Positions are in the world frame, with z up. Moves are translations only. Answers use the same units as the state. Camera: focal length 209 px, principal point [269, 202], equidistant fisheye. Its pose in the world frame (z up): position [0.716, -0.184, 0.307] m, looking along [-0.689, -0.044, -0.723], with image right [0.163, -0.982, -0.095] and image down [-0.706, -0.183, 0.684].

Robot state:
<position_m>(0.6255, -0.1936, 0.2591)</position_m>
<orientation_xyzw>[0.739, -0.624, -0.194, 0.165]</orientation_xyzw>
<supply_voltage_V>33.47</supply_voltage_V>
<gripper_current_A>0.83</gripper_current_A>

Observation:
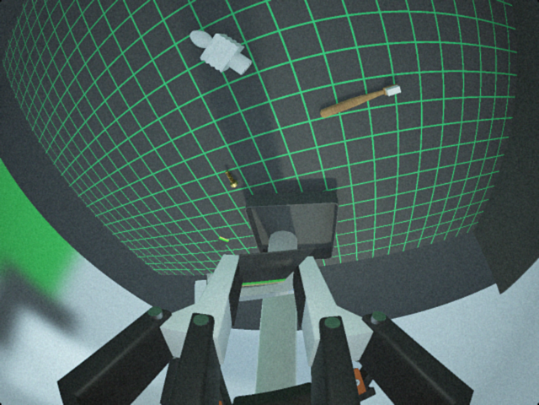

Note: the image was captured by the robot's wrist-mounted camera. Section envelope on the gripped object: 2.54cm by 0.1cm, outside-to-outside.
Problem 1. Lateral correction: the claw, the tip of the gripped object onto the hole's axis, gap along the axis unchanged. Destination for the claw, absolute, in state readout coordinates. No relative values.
(0.6254, -0.1907, 0.2580)
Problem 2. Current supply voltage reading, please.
33.47 V
